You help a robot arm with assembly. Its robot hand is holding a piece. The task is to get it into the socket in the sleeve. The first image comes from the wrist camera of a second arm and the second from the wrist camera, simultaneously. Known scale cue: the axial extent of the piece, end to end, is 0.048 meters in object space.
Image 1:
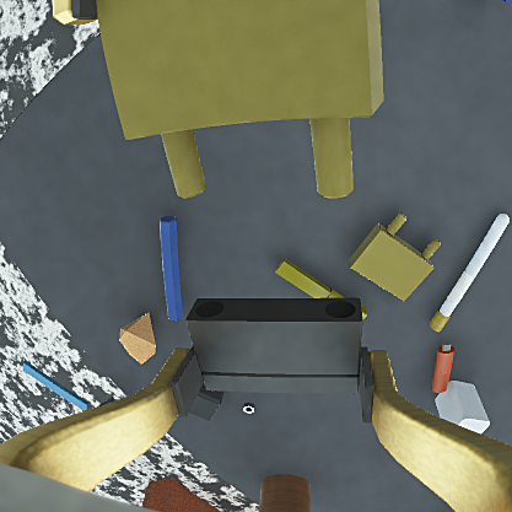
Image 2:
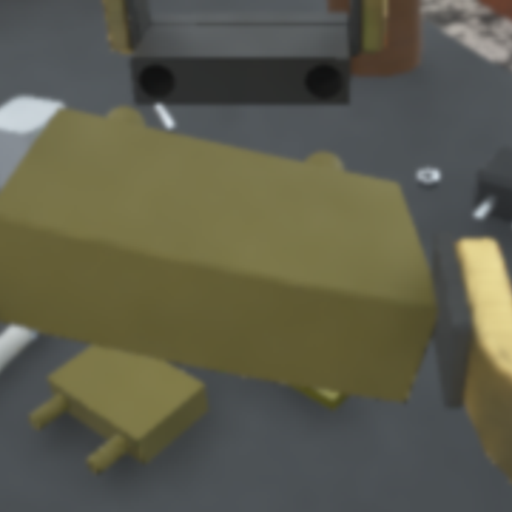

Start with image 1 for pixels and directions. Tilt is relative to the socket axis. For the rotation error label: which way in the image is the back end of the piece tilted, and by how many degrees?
Left, 6.1°

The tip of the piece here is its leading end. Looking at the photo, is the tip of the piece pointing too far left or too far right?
It's pointing too far right.

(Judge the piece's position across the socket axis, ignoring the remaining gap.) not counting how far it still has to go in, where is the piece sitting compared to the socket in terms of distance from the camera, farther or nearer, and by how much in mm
nearer, 2 mm

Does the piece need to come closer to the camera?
No.

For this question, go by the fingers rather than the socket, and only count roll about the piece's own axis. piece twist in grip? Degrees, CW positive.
+14.8°

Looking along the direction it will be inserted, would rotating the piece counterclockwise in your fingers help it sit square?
Yes

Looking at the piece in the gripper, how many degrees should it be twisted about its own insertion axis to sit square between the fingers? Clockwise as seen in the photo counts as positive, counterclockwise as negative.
-14.8°

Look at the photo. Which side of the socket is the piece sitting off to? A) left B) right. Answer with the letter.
A

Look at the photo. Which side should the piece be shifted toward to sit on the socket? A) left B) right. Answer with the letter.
B

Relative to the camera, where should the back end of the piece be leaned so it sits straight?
Away from the camera

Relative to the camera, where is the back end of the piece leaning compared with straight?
Toward the camera

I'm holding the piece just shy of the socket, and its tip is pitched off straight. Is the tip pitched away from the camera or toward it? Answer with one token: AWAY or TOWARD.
AWAY

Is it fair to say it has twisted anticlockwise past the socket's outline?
No
